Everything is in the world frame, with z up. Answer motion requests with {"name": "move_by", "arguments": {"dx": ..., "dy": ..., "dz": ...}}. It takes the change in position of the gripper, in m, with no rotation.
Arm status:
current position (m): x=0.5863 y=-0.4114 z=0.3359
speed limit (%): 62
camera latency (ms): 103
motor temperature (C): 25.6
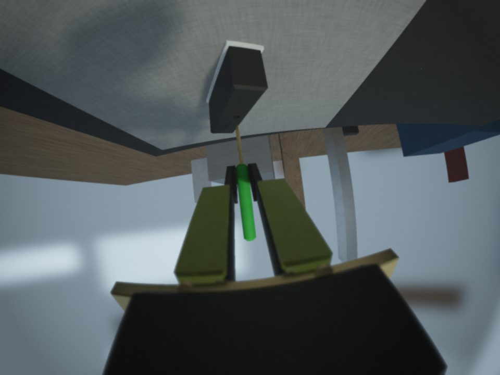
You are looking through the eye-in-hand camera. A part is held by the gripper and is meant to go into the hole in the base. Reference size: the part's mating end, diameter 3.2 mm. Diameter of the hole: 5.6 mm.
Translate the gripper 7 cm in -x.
{"name": "move_by", "arguments": {"dx": -0.0700, "dy": 0.0000, "dz": 0.0000}}
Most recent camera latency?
103 ms
